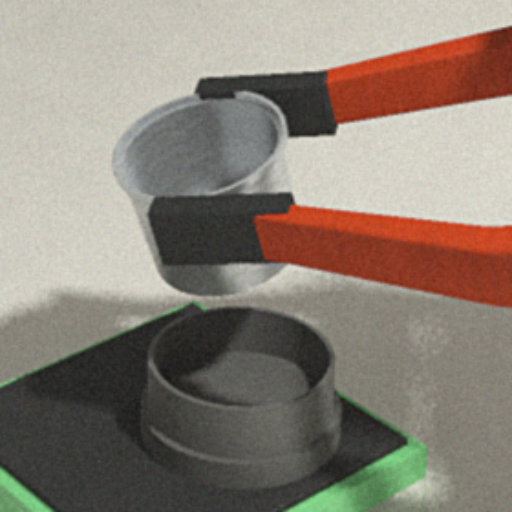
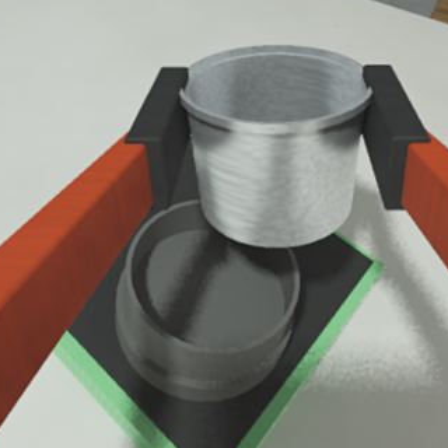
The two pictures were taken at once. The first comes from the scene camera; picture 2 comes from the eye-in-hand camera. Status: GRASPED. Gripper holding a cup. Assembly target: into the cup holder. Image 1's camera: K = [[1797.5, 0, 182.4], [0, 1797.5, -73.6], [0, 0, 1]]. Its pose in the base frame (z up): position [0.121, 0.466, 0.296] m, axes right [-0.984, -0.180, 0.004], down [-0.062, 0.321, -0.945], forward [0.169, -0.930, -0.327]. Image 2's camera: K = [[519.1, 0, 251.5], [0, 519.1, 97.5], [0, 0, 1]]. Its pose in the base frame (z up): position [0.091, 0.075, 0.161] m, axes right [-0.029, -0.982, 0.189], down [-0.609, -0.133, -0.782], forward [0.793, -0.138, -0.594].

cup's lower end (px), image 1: (227, 245)
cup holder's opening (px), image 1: (241, 355)
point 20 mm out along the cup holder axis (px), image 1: (242, 288)
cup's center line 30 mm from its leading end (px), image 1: (202, 156)
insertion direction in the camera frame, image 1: [0.00, 0.94, 0.33]
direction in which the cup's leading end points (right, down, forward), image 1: [0.23, 0.85, 0.47]
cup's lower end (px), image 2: (275, 195)
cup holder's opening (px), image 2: (214, 266)
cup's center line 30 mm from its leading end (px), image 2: (275, 94)
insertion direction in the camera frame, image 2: [-0.19, 0.78, 0.59]
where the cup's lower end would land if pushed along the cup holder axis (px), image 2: (257, 252)
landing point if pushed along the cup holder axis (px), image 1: (226, 328)

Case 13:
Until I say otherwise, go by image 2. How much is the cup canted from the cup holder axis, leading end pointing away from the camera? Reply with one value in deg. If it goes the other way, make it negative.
-9

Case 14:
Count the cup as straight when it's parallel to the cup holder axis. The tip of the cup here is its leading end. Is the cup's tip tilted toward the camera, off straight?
Yes.

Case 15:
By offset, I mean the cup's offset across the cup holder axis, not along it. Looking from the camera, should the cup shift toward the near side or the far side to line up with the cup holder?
Near side

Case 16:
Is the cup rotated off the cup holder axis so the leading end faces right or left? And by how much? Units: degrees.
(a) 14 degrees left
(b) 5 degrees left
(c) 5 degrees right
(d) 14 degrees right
d
